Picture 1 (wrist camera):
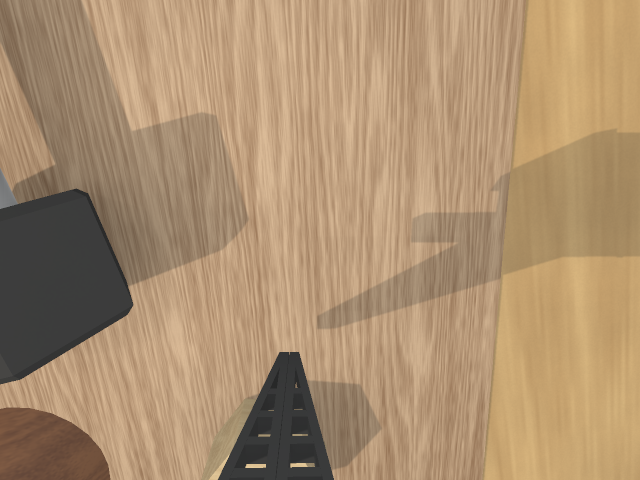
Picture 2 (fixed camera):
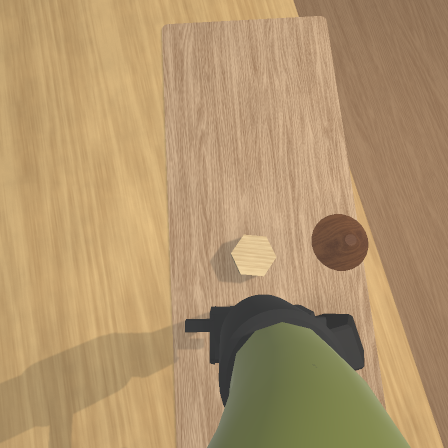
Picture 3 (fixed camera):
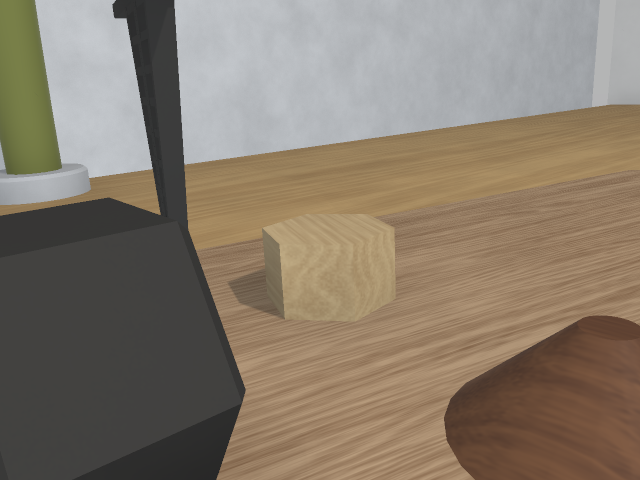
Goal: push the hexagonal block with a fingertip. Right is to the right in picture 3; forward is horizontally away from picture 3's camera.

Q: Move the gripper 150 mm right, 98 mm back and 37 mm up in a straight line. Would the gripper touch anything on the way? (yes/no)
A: no
